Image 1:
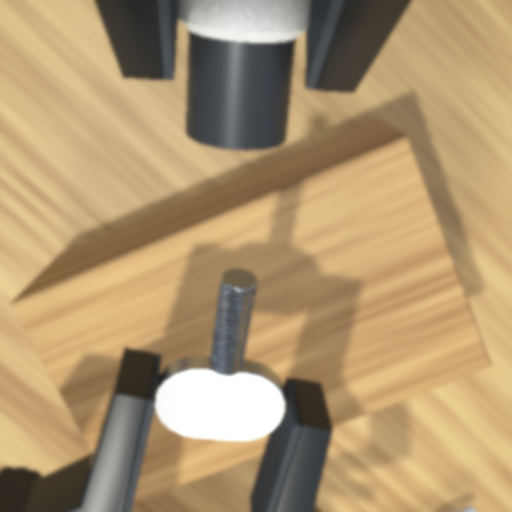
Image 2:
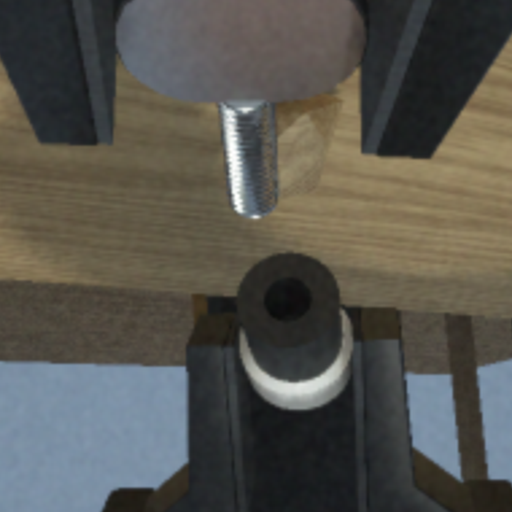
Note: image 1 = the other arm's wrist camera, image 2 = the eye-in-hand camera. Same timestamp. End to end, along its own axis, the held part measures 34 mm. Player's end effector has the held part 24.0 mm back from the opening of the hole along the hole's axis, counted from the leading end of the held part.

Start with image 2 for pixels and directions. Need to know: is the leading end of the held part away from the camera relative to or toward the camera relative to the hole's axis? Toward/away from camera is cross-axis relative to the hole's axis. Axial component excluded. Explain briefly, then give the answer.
Image 2: tip at (253, 198), hole at (287, 299)
Image 1: tip at (239, 278), hole at (236, 134)
Let g be the gap along the axis, d the offset away from image 2's camera, and s the offset to the right in image 2
s ≈ -1.6 mm
In image 2 it looks 12.1 mm out along the axis: 0.41 g + 0.91 d + 0.01 s = 12.1
In image 1 it looks 22.2 mm out along the axis: 0.95 g - 0.29 d - 0.05 s = 22.2
Solving: g = 24.0 mm, d = 2.5 mm
Final answer: away
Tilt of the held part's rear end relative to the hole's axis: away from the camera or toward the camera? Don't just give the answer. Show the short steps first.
If it were straight, the held part would be seen about 30° from end-on
It's seen about 35° from end-on
Its rear end leans 35 - 30 = 5° away from the camera, so its tip points toward the camera
Final answer: away
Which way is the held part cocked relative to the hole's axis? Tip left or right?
left
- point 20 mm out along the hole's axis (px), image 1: (228, 261)
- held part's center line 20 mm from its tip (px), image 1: (224, 373)
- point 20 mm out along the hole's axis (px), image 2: (274, 230)
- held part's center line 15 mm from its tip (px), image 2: (247, 110)
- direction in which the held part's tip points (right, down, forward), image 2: [0.02, 0.40, 0.91]
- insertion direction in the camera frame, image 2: [0.09, 0.31, 0.95]
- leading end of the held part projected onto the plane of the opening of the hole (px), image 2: (273, 285)
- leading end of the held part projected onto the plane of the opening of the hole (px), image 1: (250, 130)
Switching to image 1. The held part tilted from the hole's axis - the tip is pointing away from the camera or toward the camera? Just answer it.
toward
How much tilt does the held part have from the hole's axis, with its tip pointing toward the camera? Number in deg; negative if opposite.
6
